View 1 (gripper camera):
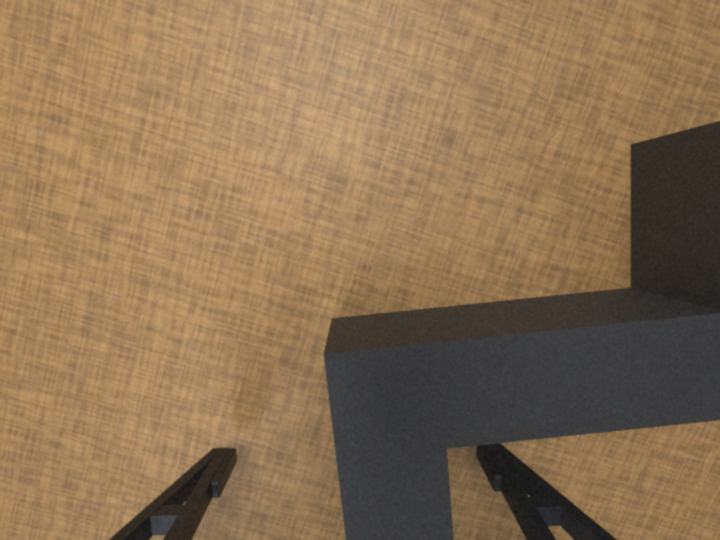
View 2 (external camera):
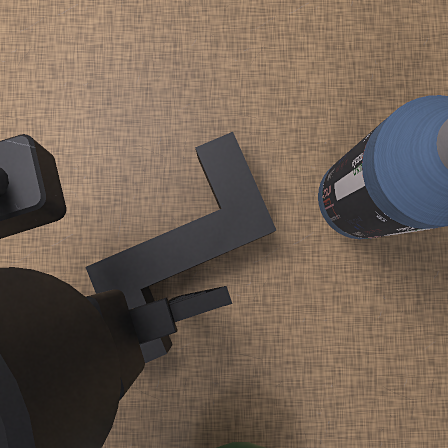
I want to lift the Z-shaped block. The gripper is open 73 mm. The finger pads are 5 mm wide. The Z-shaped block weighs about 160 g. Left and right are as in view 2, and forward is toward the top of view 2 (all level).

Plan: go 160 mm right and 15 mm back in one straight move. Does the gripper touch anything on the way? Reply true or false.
true
